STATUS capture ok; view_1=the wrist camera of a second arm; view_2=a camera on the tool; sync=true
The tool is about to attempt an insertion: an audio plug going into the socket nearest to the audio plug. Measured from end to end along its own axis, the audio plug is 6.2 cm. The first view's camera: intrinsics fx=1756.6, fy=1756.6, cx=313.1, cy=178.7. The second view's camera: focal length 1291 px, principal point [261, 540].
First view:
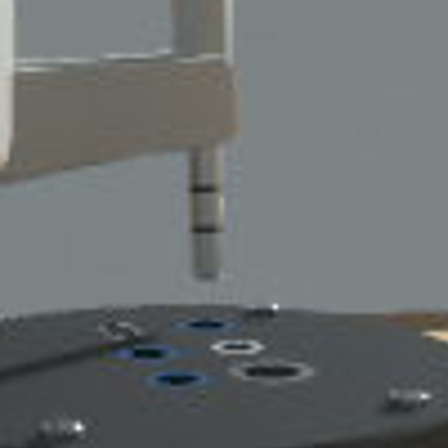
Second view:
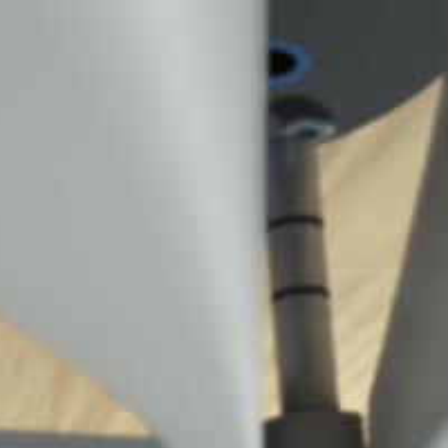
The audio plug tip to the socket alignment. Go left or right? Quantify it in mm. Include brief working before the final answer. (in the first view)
Tip at [207, 278], socket at [206, 325]
Gap along the axis ≈ 8.4 mm
Pushed straight in, it lands at [208, 322]
Its miss has a component of 1.8 px right
Scale that way ≈ 5.36 px/mm
Offset = 1.8 / 5.36 = 0.3 mm
Answer: 0.3 mm left
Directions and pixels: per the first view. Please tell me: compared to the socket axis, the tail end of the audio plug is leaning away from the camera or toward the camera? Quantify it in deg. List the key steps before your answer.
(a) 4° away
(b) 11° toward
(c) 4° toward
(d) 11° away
If it were straight, the audio plug would be seen about 79° from end-on
It's seen about 83° from end-on
Its tail end leans 83 - 79 = 4° away from the camera, so its tip points toward the camera
Answer: a
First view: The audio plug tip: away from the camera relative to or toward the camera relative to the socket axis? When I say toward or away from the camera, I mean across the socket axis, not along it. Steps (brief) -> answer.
The first view: tip at [207, 278], socket at [206, 325]
The second view: tip at [287, 143], socket at [264, 62]
Let g be the gap along the axis, d the offset away from the first view's camera, and s the offset to the right in the first view
s ≈ 0.3 mm
In the first view it looks 8.7 mm out along the axis: 0.98 g + 0.21 d = 8.7
In the second view it looks 2.4 mm across the axis (right is positive): 0.93 d - 0.36 s = 2.4
Solving: g = 8.3 mm, d = 2.7 mm
Answer: away
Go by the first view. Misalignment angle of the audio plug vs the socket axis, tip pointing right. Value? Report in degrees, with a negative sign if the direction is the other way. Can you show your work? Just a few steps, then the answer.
Tip at [207, 278]
50 mm back along its center line: [200, 10]
If it were straight, that would be at [207, 10]
The difference has a component of 6.3 px left
At about 5.43 px/mm, that's 6.3 / 5.43 = 1.2 mm
Its tail end leans asin(1.2 / 50) = 1° that way, so its tip points right
Answer: 1
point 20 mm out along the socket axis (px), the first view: [205, 219]
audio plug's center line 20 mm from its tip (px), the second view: [302, 326]
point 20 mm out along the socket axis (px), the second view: [264, 245]
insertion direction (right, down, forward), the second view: [0.00, -0.99, 0.11]
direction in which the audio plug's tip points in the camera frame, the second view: [-0.08, -0.99, 0.10]
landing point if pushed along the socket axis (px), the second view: [287, 68]
